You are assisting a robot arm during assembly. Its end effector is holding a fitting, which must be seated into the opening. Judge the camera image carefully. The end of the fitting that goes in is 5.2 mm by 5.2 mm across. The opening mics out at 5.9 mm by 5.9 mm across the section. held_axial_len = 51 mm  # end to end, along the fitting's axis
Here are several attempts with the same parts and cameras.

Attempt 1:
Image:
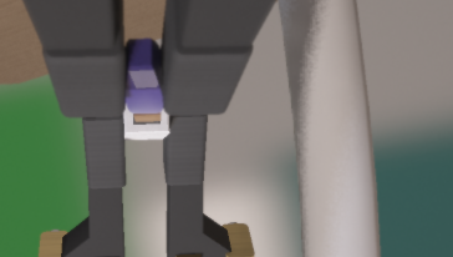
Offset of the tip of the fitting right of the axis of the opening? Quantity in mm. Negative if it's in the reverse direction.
+0.1
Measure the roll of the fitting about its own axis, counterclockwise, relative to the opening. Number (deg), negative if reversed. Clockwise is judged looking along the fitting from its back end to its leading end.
-1
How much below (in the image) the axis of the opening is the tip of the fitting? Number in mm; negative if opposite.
+0.3
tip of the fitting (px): (147,108)
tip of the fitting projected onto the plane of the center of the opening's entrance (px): (146,112)

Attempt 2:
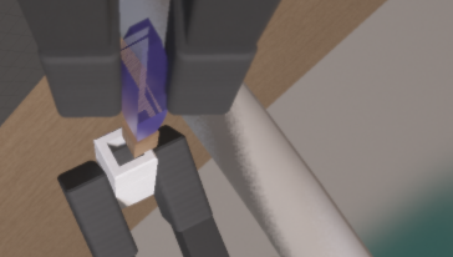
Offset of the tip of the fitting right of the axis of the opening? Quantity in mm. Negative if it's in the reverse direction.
+2.8
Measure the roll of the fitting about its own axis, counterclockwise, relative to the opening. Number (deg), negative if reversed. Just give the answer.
+2
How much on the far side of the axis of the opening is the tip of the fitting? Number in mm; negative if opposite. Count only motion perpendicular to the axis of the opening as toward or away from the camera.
+1.4
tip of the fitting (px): (139,141)
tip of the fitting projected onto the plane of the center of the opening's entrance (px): (139,142)

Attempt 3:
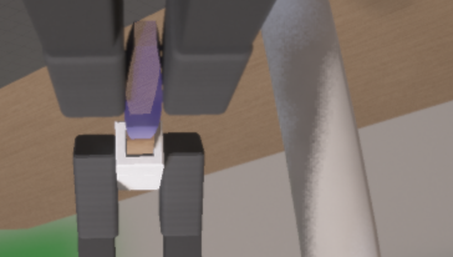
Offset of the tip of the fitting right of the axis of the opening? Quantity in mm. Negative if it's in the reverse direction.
0.0
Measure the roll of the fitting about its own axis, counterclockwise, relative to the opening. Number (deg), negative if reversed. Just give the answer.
0
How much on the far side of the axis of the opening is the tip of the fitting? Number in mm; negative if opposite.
0.0
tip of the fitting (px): (139,141)
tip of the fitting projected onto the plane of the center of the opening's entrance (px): (139,143)

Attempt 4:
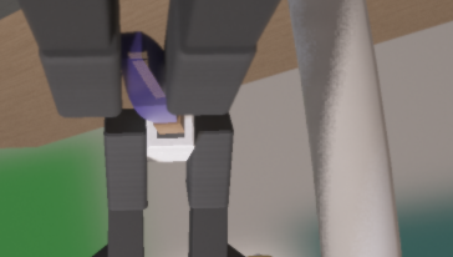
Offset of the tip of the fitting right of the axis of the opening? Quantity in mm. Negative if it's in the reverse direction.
+0.2
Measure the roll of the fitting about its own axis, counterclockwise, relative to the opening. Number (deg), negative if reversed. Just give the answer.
0
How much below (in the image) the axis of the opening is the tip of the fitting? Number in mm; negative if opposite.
-0.2
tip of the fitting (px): (172,121)
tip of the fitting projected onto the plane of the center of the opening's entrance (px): (171,123)

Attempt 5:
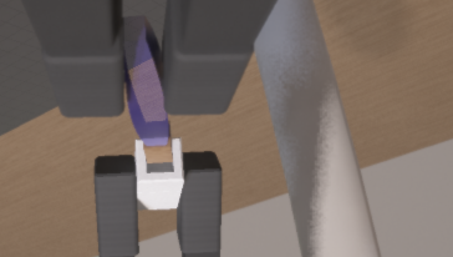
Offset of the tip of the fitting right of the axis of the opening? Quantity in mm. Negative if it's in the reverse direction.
-0.2
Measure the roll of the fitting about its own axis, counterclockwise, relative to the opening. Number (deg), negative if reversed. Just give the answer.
-1
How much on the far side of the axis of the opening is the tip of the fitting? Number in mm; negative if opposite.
-0.1
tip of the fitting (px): (159,150)
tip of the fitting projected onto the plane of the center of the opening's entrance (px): (158,159)

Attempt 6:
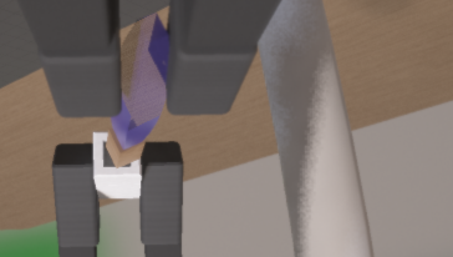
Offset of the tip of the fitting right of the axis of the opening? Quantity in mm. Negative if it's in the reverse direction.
+1.2
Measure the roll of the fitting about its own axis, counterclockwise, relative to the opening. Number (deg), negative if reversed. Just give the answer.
+24
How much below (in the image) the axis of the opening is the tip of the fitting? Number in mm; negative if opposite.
+0.6
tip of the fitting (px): (122,153)
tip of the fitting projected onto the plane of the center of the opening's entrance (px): (122,155)

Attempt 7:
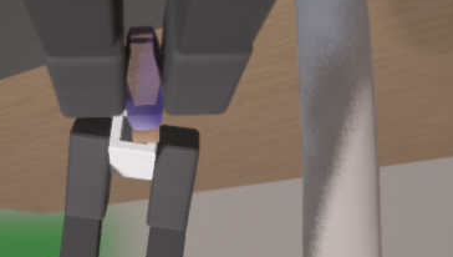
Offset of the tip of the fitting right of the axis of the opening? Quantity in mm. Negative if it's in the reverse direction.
+2.2
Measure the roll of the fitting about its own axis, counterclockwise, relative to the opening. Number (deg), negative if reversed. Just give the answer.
+9
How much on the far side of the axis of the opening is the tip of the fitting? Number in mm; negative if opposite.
-0.7
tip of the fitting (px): (145,130)
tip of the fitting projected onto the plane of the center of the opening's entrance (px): (145,133)

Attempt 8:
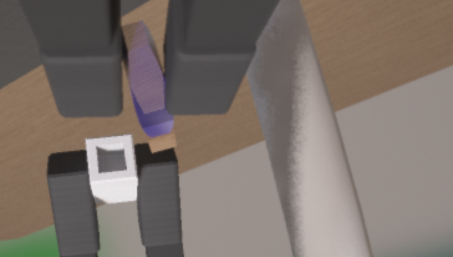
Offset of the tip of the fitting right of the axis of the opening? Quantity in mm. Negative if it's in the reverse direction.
+10.1
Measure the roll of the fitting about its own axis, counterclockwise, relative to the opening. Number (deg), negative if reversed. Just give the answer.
+8
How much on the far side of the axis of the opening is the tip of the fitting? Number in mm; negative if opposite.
+4.1
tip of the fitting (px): (161,137)
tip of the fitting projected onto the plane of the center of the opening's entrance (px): (160,140)
